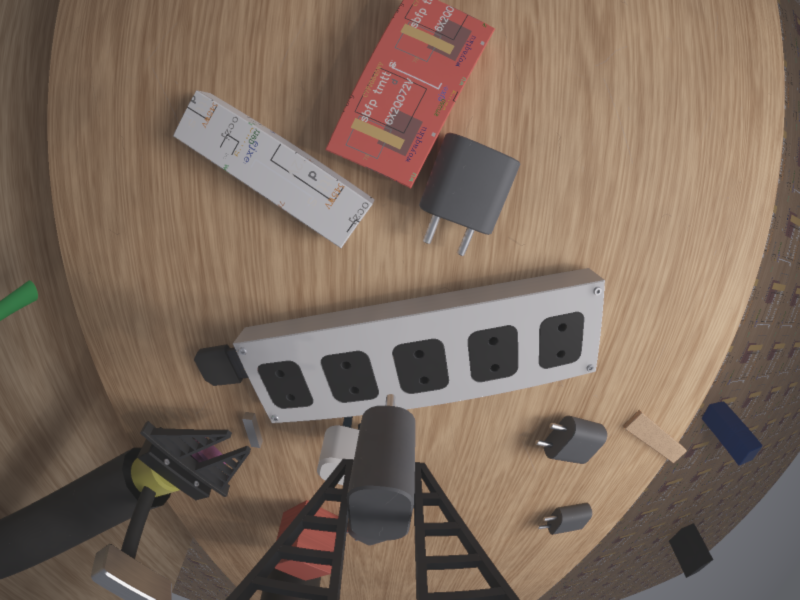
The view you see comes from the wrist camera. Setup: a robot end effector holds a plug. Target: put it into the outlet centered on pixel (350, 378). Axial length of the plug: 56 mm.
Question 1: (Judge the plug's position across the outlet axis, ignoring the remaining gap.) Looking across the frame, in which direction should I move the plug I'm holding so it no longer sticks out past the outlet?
To the left.
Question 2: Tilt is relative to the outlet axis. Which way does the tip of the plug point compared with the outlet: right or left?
Right
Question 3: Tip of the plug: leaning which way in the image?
Right
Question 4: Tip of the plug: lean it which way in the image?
Left
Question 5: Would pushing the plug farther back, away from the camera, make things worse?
No
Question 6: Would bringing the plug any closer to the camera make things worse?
Yes
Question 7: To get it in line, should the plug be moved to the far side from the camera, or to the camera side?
To the far side from the camera, 17.4 mm.
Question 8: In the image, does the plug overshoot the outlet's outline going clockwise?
Yes.
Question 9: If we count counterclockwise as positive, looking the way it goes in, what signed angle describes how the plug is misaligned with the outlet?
-14°
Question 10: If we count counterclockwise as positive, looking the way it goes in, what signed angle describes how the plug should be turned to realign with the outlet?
14°
